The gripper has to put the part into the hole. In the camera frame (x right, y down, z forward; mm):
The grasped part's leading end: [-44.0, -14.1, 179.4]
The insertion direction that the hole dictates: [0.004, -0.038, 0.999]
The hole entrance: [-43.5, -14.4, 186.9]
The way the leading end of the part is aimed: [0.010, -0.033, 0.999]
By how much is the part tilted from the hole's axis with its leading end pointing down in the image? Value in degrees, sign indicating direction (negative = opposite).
0

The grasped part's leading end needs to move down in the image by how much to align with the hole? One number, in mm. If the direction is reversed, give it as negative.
0

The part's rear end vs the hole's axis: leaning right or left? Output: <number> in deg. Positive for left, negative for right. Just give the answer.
0
